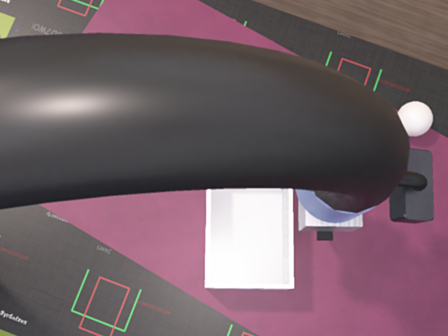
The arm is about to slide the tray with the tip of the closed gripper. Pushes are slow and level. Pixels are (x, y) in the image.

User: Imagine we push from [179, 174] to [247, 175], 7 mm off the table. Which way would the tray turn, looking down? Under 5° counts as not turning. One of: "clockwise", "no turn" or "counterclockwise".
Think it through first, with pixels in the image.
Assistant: In the image, it goes mostly right.
The center of mass is at [246, 227].
The push's line passes above the center of mass.
Pushing right, above the center of mass, turns it clockwise.
Answer: clockwise
